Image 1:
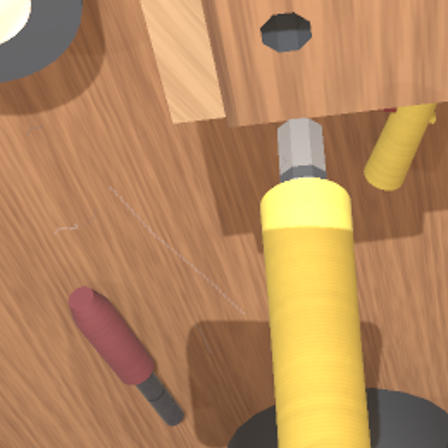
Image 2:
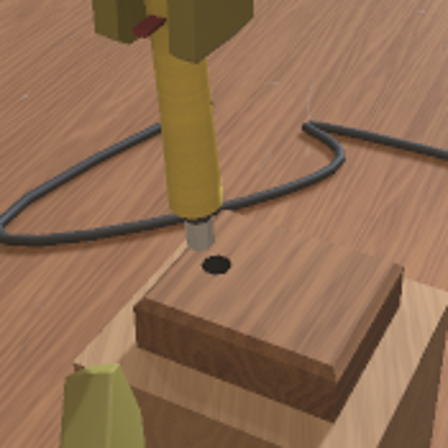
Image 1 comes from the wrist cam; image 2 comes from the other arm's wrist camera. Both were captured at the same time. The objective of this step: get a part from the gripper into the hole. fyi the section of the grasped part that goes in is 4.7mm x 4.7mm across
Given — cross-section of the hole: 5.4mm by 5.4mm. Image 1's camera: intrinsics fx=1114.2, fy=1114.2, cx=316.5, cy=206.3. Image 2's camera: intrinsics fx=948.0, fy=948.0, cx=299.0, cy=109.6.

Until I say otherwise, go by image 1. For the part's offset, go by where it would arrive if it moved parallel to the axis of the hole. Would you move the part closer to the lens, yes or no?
Yes
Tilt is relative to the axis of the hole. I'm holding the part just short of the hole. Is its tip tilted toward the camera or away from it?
Toward the camera.
